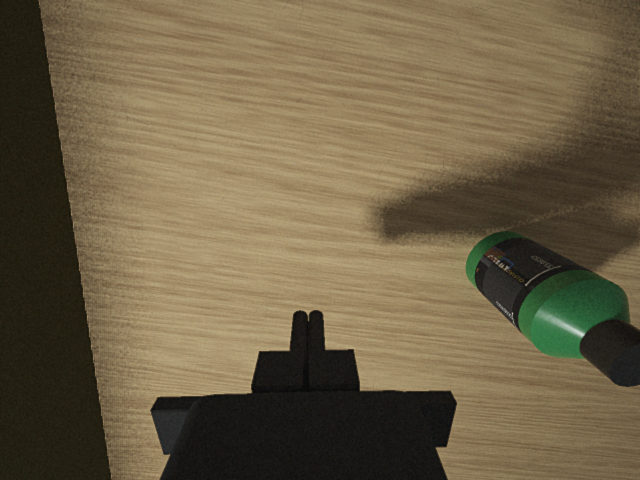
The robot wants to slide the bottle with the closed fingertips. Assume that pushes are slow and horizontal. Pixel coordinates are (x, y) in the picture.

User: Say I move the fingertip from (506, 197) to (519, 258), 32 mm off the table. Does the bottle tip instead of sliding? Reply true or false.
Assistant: false

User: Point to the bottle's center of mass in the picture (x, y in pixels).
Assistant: (539, 292)
